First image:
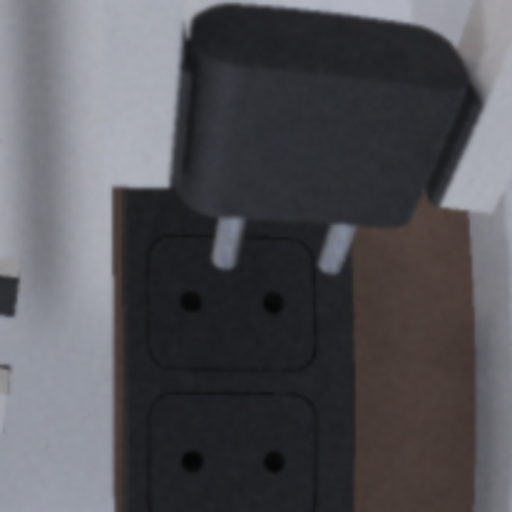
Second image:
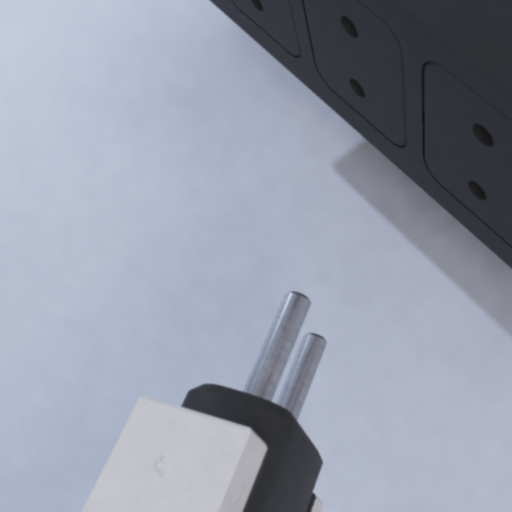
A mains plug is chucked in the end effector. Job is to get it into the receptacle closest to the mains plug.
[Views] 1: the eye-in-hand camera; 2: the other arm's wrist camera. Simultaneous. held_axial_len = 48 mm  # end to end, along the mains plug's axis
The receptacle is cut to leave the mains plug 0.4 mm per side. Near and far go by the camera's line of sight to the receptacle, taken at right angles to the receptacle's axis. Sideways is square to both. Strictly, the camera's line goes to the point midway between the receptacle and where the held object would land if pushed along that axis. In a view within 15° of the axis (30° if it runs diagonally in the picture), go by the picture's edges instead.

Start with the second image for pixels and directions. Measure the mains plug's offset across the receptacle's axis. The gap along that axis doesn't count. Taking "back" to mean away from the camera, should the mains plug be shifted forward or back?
forward

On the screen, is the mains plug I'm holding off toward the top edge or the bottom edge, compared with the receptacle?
bottom

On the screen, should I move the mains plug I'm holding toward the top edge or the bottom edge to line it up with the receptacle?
top

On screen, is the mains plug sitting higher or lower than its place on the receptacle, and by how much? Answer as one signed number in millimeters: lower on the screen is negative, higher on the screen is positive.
-1 mm

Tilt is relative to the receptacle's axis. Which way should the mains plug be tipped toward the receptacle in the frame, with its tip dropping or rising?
dropping

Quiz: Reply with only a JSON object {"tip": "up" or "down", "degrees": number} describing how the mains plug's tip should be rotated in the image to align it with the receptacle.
{"tip": "down", "degrees": 28}

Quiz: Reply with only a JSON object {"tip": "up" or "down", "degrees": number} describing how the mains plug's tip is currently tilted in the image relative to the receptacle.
{"tip": "up", "degrees": 28}

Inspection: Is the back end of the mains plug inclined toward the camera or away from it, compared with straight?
The back end is inclined 11° toward the camera.
